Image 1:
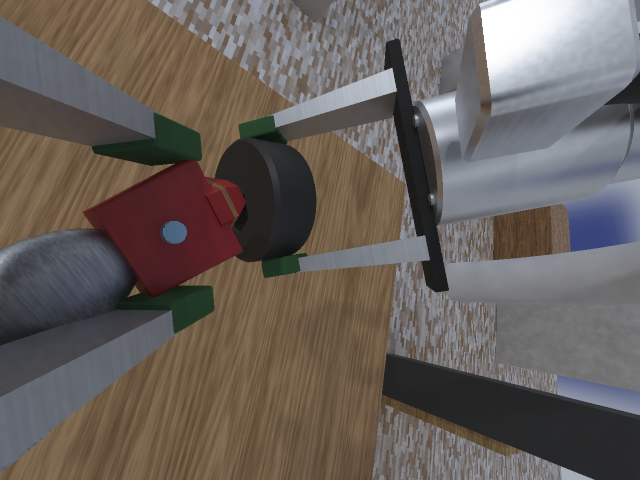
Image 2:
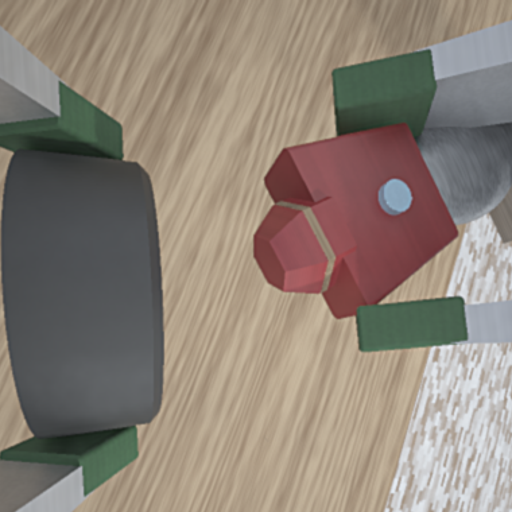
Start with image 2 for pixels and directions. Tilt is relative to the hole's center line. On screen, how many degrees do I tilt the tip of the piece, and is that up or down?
25°, up

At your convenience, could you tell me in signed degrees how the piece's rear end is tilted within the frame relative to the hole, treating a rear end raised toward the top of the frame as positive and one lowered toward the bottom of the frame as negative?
+25°

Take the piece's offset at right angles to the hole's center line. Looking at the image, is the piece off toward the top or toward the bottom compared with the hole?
It's off toward the top of the image.

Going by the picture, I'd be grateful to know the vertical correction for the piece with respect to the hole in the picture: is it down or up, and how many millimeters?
Down, 3.9 mm

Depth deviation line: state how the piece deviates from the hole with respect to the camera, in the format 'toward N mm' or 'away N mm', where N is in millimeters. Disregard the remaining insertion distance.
toward 33.5 mm
